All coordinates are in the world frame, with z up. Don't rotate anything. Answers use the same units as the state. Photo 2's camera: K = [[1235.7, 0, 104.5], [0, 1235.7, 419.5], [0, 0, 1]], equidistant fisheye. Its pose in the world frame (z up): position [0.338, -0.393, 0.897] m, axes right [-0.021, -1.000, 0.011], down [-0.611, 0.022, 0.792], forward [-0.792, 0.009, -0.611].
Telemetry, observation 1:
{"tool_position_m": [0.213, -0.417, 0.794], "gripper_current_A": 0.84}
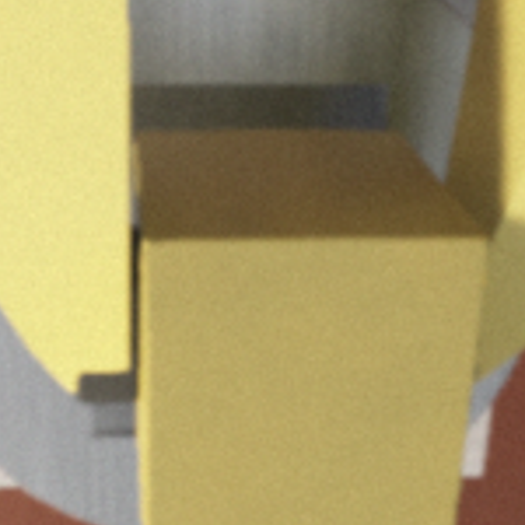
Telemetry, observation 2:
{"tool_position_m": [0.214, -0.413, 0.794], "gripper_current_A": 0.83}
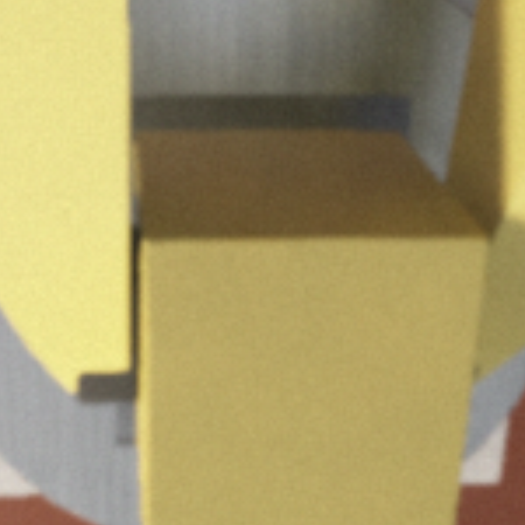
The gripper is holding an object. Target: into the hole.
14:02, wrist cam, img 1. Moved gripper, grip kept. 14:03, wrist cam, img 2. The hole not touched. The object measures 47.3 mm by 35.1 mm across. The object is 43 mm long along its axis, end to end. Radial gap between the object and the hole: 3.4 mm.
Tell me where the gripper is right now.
[0.214, -0.413, 0.794]
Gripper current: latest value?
0.83 A
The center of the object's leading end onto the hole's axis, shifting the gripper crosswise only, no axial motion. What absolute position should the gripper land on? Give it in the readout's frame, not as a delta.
[0.214, -0.413, 0.794]
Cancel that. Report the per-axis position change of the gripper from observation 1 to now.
[0.001, 0.004, 0.000]
